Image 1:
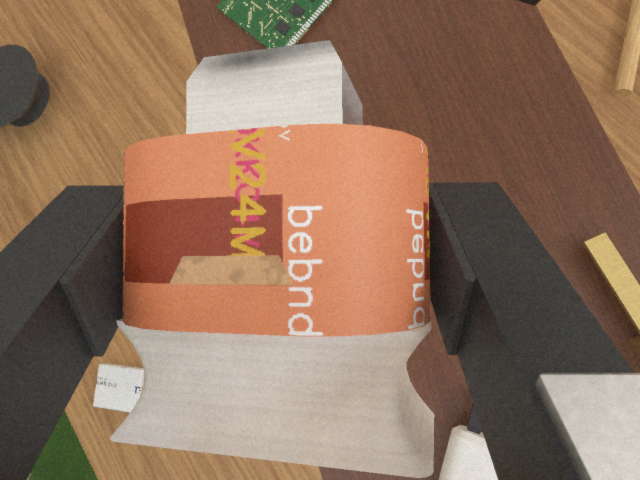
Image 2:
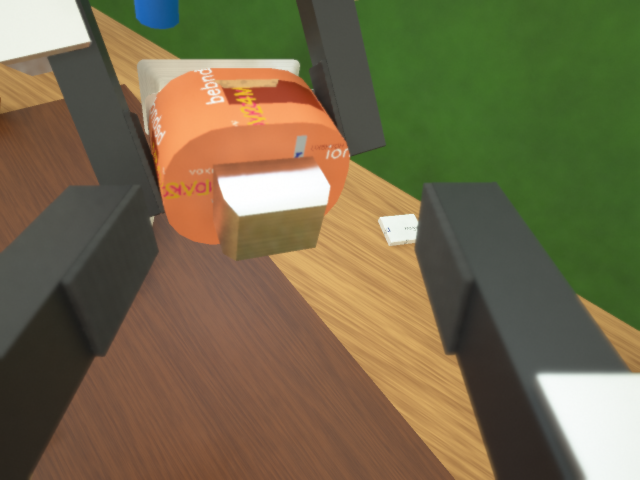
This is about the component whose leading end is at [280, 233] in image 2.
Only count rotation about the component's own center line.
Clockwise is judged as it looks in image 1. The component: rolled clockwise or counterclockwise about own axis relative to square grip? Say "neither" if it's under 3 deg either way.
counterclockwise
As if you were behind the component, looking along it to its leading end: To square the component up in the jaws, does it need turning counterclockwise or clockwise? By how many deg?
clockwise, 14 deg
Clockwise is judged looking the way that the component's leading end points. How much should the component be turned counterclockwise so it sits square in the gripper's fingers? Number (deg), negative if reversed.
-14
